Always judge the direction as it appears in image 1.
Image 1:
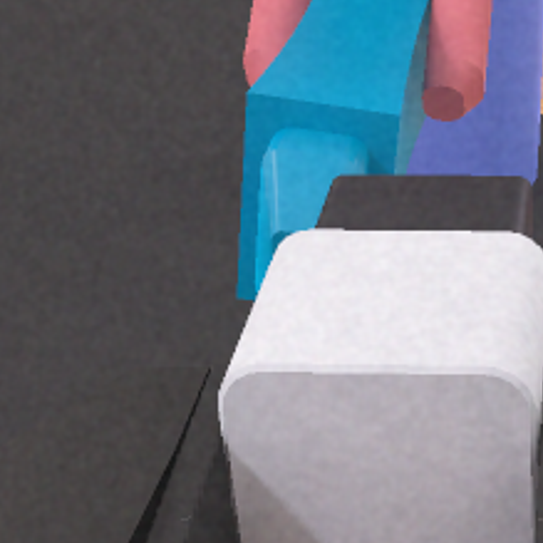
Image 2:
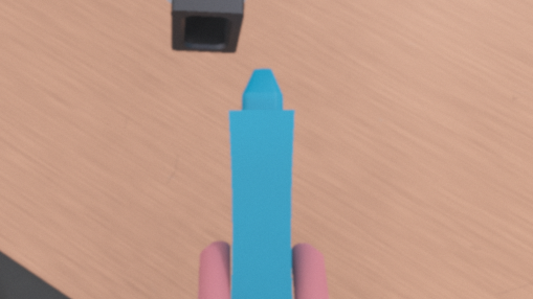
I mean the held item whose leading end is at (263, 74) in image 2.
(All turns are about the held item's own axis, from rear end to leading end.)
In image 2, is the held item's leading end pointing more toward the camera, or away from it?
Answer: Away

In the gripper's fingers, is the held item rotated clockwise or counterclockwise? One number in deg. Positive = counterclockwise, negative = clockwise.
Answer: -6
